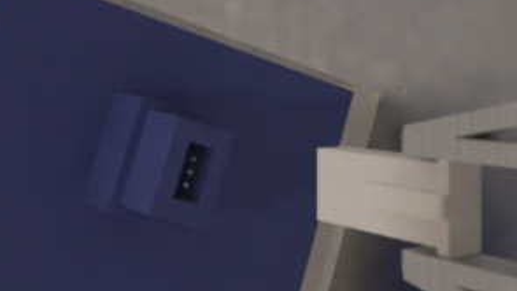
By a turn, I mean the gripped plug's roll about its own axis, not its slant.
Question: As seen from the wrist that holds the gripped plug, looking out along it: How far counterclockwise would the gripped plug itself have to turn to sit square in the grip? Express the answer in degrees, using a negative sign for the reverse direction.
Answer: 0

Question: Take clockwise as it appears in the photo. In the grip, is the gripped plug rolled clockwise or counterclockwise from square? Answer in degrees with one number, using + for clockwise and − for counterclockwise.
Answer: 0
